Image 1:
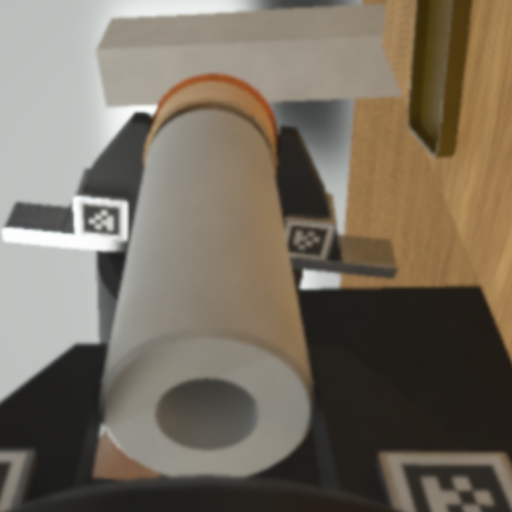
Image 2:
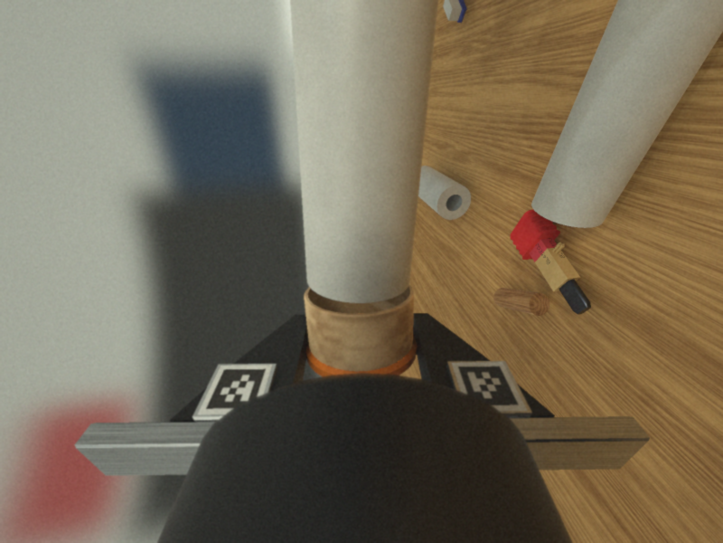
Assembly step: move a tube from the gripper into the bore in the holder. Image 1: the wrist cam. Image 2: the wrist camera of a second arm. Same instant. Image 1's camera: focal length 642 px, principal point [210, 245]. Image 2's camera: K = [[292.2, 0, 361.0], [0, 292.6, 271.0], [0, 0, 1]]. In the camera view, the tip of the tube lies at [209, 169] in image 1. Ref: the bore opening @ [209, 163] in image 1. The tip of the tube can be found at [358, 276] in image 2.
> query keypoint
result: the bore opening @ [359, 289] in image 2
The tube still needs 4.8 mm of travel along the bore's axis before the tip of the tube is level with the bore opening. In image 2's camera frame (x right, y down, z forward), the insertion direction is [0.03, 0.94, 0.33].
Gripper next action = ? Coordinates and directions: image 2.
Swing the tube's rear end 3° left and 5° to the far side, pivoting on its tip. Then slide it straight in.
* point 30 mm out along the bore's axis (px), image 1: [204, 205]
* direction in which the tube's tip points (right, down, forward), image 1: [0.00, -0.54, 0.84]
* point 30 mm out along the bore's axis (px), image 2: [355, 201]
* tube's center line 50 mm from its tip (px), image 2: [361, 110]
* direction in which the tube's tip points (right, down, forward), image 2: [-0.02, 0.91, 0.42]
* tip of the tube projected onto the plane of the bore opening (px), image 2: [359, 289]
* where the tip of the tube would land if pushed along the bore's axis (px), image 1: [209, 163]
